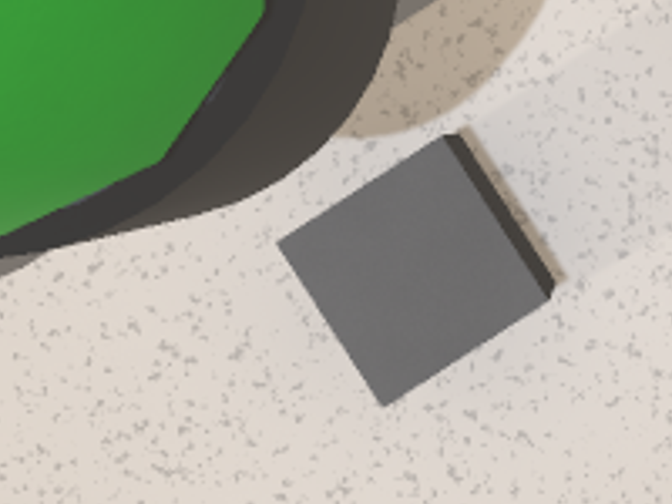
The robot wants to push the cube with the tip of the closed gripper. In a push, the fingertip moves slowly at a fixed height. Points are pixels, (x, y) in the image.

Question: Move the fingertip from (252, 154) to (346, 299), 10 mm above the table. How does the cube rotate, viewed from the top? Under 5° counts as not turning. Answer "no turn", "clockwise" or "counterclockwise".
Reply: counterclockwise
